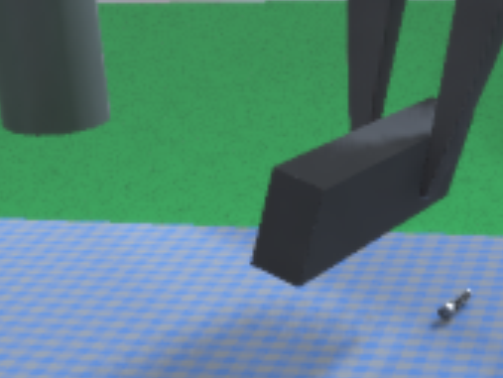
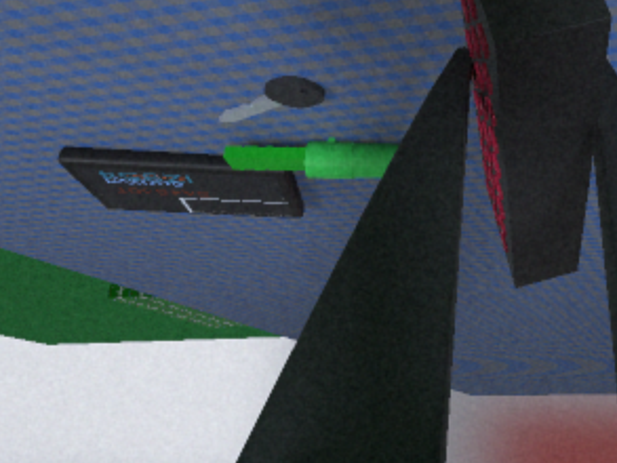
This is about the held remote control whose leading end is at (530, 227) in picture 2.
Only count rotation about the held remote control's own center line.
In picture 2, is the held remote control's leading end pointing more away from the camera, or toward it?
away

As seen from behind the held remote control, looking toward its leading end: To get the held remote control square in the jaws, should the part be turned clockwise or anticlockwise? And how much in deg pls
16° clockwise
